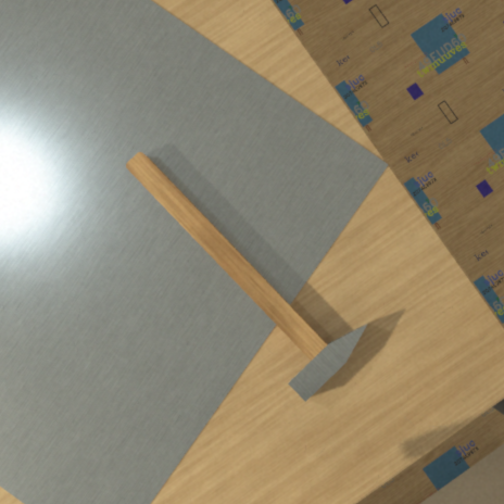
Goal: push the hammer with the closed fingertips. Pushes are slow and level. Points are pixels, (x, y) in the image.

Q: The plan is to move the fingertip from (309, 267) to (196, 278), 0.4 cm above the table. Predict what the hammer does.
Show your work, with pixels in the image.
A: In the image, it goes mostly left.
The center of mass is at (309, 346).
The push's line passes above the center of mass.
Pushing left, above the center of mass, turns it counterclockwise.
Answer: It slides, and turns counterclockwise by about 25° (seen from above).
